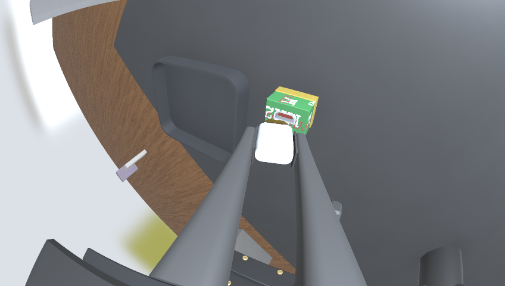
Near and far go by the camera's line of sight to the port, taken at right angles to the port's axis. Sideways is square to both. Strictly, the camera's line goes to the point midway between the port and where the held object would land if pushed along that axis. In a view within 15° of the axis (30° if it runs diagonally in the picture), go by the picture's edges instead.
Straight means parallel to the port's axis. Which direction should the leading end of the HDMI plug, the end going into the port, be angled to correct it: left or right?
right
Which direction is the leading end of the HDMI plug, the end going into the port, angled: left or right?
left
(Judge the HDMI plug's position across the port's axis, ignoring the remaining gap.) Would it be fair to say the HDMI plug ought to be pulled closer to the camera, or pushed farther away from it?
pushed
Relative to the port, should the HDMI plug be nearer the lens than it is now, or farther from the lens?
Farther
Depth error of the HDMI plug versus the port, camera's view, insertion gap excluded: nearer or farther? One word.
nearer
